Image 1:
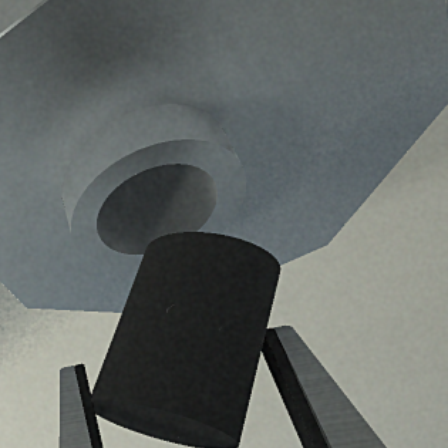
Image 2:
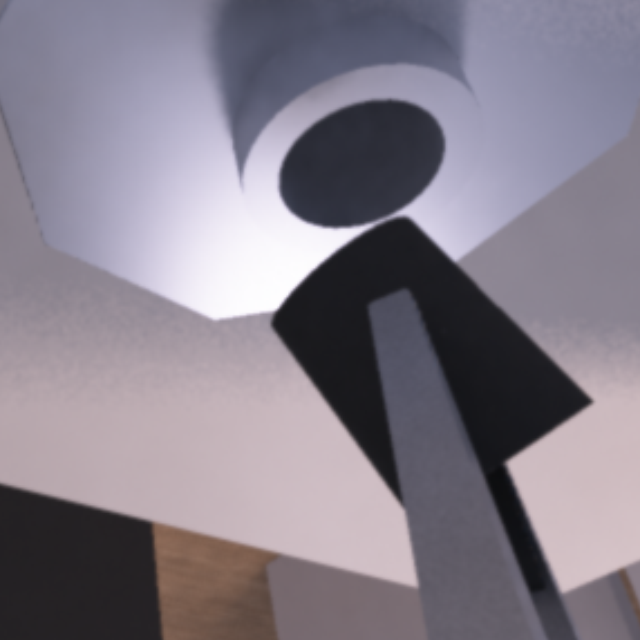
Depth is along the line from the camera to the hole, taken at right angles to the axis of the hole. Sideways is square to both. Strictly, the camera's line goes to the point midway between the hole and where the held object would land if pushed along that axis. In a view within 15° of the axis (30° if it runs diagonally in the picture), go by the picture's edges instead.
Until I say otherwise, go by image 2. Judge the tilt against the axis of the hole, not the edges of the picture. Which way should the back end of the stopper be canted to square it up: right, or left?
It should be canted left.

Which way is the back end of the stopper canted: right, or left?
It's canted right.

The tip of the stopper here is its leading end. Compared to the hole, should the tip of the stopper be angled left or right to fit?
Right.

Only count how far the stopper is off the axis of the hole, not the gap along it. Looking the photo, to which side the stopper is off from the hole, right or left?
Left

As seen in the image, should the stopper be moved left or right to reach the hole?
Right

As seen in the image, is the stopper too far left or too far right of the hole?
Too far left

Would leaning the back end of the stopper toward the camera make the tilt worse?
No
